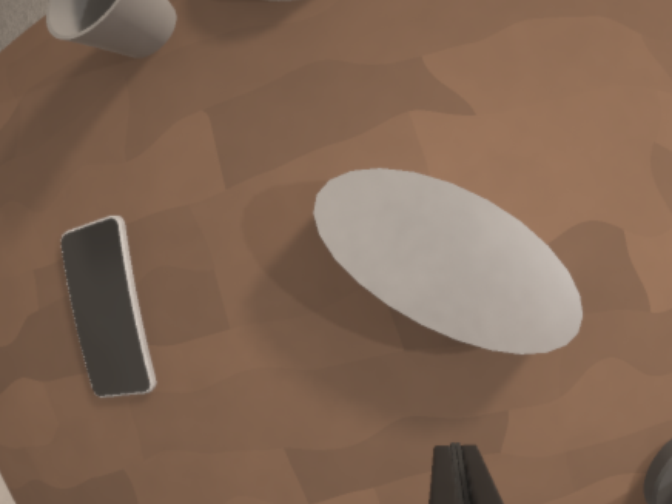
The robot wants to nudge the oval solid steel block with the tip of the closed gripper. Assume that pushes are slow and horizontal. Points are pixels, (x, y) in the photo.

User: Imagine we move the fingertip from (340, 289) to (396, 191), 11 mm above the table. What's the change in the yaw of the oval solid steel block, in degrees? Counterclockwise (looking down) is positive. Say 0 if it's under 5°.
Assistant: -34
